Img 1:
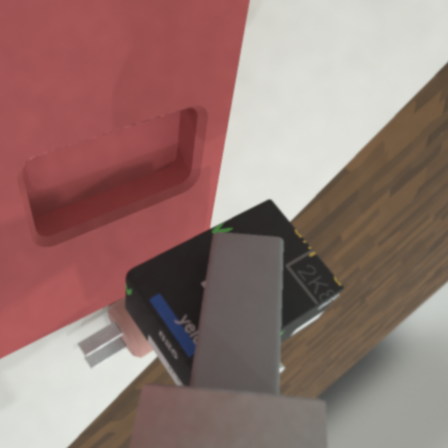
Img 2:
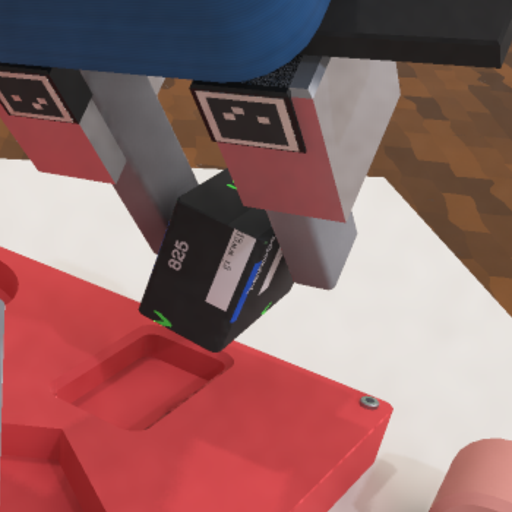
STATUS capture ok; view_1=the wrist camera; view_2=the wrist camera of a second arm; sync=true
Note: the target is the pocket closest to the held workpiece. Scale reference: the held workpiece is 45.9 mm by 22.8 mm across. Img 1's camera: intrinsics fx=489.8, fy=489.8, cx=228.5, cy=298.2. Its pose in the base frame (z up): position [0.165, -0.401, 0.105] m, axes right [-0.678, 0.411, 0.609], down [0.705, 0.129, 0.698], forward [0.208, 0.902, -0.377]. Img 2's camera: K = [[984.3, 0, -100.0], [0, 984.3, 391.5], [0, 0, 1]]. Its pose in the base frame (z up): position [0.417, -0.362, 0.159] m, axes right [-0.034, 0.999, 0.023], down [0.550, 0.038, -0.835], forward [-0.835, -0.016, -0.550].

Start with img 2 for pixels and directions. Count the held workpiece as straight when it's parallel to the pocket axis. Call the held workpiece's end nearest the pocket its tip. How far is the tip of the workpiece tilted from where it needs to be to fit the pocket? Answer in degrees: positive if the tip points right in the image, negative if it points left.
-8.2°

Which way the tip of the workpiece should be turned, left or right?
It should be turned to the right.

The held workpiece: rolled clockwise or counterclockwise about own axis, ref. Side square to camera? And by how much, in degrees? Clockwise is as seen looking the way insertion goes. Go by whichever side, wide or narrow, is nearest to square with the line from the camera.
15.5° clockwise

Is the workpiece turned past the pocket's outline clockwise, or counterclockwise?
counterclockwise

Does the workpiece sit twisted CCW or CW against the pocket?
It sits twisted 3.6° CCW.

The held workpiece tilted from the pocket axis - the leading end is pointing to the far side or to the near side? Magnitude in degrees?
3.7° to the far side

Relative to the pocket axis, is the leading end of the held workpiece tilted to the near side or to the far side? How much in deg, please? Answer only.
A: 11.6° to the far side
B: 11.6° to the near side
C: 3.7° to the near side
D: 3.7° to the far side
D

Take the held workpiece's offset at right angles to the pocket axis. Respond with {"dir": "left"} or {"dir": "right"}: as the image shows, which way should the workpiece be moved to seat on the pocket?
{"dir": "left"}

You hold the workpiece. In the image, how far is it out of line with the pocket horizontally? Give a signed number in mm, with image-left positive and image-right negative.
-14 mm
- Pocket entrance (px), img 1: (123,176)
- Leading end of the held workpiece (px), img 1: (198,253)
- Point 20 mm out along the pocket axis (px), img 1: (165,225)
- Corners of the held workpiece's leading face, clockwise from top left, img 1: (124,270), (273,195), (253,240), (124,310)
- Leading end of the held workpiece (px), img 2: (216,300)
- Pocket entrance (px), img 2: (143,373)
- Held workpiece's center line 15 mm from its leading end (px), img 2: (237,250)
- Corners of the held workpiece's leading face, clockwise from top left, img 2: (134,311), (216,252), (292,289), (216,356)
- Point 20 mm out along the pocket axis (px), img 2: (156,308)
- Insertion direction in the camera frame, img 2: [-0.02, 0.83, 0.55]
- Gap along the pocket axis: 24 mm
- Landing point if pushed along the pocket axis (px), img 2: (199,378)
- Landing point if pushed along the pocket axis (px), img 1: (149,198)
